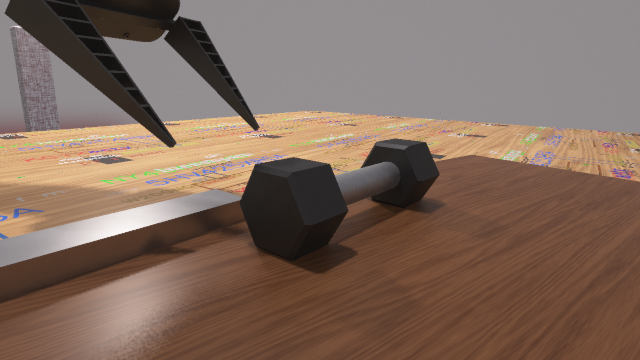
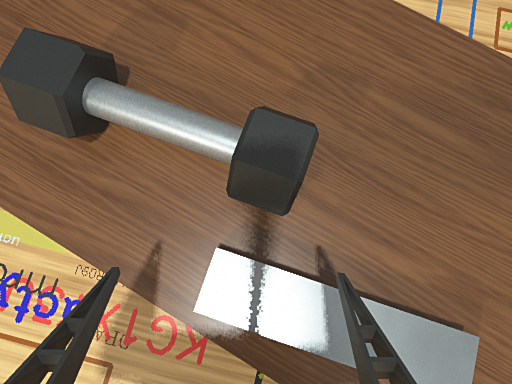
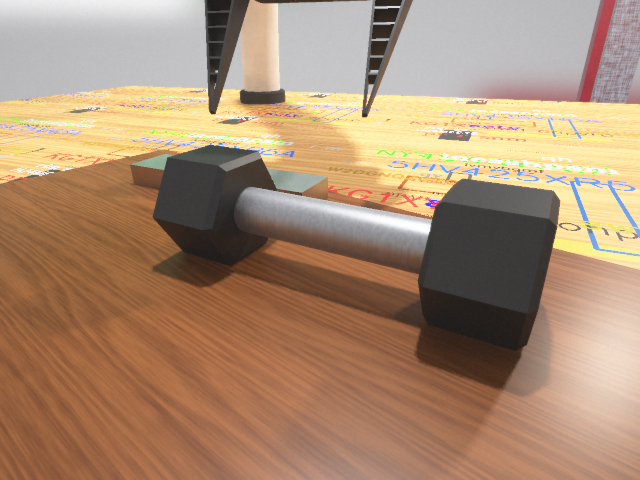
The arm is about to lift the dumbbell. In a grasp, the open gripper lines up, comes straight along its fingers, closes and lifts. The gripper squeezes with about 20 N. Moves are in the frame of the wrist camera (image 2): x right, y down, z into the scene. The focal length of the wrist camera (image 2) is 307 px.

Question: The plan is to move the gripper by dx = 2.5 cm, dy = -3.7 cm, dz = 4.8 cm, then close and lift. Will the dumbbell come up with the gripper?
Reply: No.
